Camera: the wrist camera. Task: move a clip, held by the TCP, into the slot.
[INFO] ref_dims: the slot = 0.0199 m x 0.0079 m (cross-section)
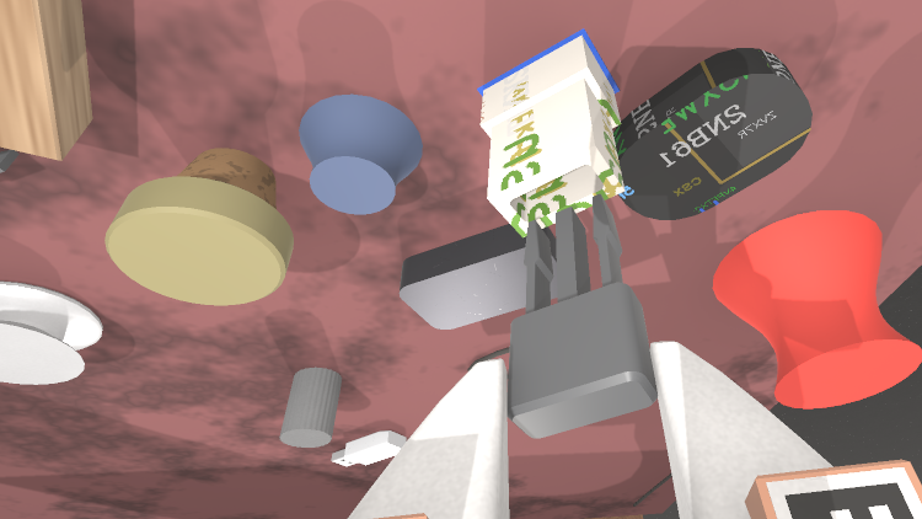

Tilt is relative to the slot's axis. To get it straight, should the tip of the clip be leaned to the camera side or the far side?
Lean it 3° to the camera side.
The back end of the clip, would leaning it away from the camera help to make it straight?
Yes
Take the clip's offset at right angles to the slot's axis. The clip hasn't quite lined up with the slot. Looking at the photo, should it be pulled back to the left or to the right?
It should be pulled back to the left.
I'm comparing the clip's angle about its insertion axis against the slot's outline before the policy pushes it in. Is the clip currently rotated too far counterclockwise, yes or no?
No.
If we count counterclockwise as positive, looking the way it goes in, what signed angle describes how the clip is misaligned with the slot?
-4°
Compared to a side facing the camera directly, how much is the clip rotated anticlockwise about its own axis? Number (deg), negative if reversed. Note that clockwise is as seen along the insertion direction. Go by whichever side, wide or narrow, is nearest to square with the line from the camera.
23
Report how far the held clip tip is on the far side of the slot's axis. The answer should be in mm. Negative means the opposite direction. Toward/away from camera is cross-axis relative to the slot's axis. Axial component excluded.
3.5
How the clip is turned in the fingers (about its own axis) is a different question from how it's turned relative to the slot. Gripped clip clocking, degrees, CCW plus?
+22°
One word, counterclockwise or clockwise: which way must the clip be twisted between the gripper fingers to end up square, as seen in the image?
clockwise
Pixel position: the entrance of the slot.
[556, 194]
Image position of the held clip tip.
[570, 219]
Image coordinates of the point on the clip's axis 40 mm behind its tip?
[580, 381]
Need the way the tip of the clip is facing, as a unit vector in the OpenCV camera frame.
[-0.05, -0.66, 0.75]
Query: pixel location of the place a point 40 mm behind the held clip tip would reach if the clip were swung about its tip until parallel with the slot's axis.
[586, 387]
